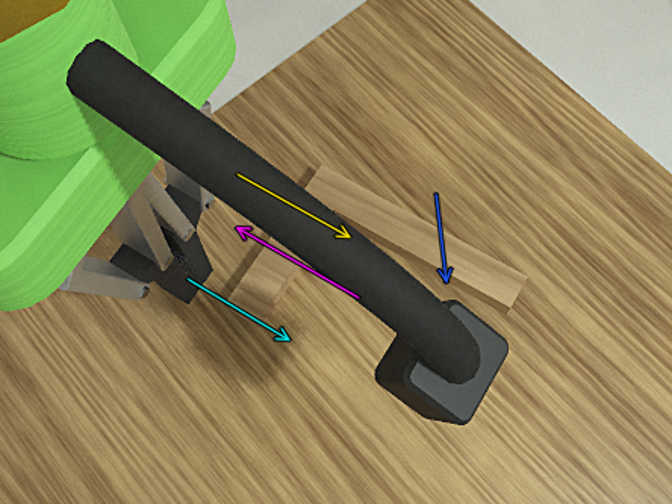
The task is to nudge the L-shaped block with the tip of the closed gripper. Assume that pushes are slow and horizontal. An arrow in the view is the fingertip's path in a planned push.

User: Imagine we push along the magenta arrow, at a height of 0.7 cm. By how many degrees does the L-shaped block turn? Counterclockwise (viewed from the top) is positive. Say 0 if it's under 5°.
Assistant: -14
